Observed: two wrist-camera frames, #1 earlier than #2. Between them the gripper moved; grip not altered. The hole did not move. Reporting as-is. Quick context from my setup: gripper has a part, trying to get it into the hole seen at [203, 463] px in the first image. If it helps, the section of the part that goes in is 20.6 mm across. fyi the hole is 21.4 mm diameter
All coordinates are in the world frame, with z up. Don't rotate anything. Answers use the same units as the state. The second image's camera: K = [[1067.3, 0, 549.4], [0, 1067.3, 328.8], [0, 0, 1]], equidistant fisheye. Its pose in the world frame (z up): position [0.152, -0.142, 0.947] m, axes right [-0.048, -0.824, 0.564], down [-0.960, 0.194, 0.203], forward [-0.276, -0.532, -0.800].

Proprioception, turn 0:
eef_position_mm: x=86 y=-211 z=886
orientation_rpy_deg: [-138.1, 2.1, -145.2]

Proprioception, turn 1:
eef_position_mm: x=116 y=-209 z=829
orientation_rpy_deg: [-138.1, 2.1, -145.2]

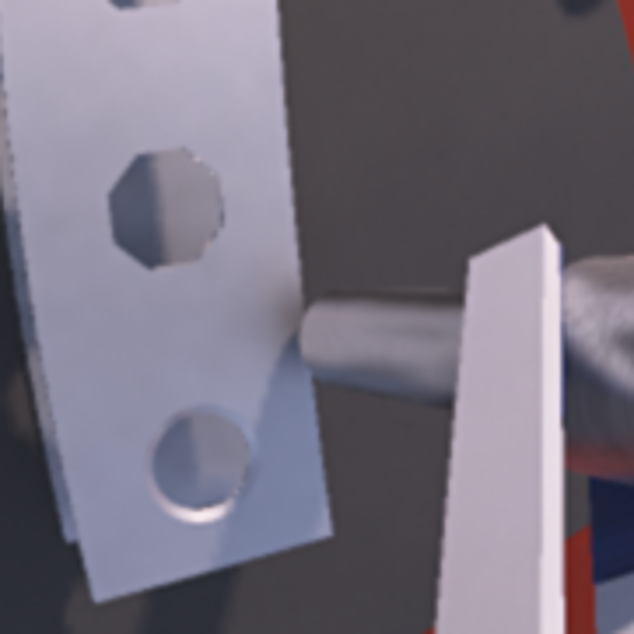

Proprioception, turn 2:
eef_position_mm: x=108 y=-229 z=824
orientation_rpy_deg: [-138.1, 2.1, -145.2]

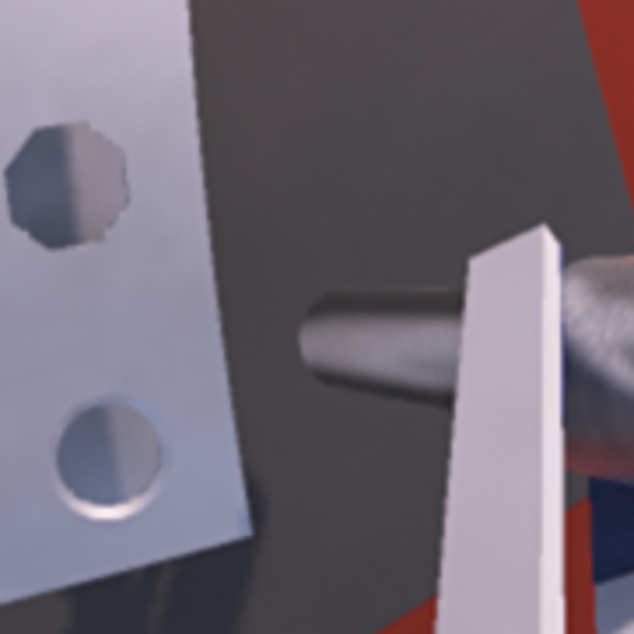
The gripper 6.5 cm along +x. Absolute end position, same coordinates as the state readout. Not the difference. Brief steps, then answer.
Now at x=108 y=-229 z=824
Move by x=65 y=0 z=0
x: 108 + 65 = 173
y: -229 + 0 = -229
z: 824 + 0 = 824
=> x=173 y=-229 z=824
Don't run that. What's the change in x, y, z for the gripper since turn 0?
x=22 y=-18 z=-62
